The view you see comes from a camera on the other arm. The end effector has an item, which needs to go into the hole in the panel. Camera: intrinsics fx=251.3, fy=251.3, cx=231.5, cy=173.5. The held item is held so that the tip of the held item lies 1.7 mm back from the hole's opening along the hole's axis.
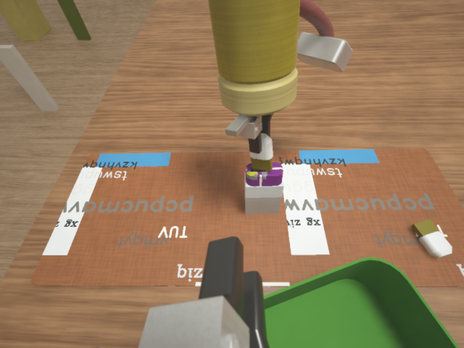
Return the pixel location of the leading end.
(262, 167)

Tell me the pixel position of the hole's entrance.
(260, 168)

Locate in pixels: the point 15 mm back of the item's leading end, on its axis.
(261, 156)

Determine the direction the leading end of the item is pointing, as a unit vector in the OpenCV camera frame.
[0.16, 0.76, 0.63]

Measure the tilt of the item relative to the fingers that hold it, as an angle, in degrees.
4

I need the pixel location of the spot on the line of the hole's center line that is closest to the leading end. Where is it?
(260, 167)

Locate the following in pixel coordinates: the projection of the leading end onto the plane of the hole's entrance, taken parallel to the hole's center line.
(262, 168)

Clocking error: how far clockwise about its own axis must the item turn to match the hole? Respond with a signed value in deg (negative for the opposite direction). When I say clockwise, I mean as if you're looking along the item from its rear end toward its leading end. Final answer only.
-24

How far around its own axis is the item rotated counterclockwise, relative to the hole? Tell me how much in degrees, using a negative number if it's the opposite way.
-24

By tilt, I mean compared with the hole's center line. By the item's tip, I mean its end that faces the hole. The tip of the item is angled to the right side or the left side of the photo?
It is angled to the right side.

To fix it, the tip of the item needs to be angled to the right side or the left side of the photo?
It needs to be angled to the left side.
